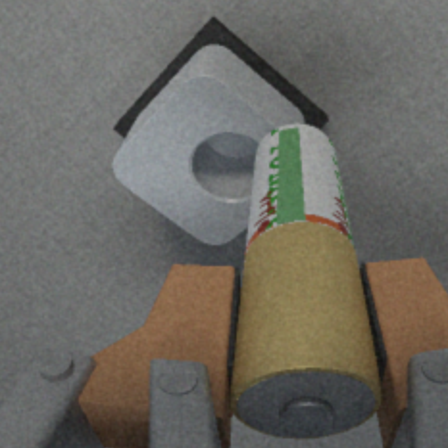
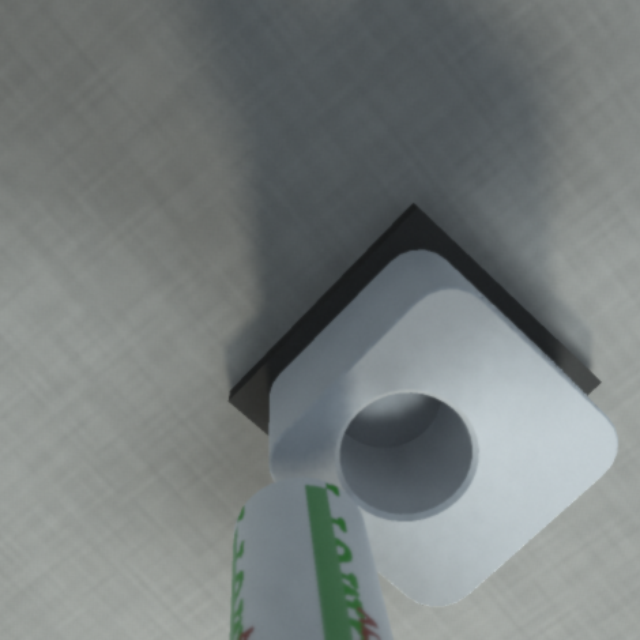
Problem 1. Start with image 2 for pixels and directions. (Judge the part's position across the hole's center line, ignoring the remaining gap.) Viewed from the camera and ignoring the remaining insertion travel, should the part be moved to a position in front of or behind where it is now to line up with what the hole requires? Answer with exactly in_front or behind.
in_front
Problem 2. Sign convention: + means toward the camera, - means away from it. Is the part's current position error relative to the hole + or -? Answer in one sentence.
The error is -.
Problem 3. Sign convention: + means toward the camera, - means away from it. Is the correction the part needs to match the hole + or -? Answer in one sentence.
The correction is +.
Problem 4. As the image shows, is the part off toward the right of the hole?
No
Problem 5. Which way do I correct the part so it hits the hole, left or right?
right
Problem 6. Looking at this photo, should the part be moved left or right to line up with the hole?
It should be moved right.
